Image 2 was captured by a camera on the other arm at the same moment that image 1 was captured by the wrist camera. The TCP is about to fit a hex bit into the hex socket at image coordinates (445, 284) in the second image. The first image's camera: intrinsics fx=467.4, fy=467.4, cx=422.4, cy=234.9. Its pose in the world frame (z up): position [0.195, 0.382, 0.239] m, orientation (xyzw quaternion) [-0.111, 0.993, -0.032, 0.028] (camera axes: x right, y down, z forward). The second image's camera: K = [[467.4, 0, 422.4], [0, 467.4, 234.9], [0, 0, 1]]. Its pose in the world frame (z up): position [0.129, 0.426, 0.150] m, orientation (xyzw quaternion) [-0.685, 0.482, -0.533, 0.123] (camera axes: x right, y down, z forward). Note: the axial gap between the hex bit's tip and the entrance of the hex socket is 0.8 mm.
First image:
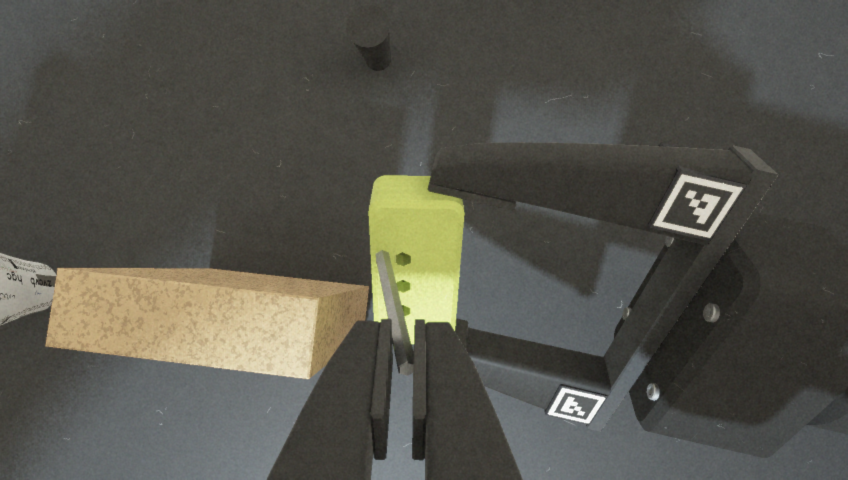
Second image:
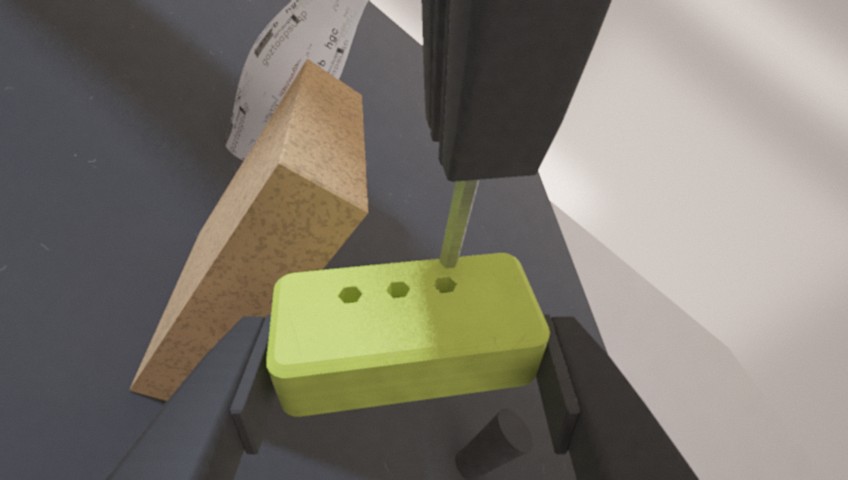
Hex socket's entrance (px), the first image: (402, 259)
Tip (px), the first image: (382, 255)
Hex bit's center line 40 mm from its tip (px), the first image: (405, 360)
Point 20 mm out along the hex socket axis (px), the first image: (400, 307)
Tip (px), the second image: (448, 261)
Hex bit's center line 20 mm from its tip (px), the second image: (462, 202)
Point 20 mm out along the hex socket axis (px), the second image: (450, 211)
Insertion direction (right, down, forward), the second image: [-0.02, 0.74, 0.67]
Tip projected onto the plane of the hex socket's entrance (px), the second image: (448, 264)
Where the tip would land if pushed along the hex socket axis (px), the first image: (382, 254)
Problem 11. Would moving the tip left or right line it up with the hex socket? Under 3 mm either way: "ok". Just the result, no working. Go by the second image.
ok
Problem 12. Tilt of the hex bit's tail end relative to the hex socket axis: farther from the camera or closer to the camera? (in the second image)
Closer
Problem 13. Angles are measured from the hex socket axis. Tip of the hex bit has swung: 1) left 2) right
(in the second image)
1
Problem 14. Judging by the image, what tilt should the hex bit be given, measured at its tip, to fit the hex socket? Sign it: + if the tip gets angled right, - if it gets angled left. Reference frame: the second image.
5°
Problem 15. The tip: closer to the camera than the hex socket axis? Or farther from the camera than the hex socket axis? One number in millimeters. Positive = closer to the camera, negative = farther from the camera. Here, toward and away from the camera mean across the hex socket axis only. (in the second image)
-6
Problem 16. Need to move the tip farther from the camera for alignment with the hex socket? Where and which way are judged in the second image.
No
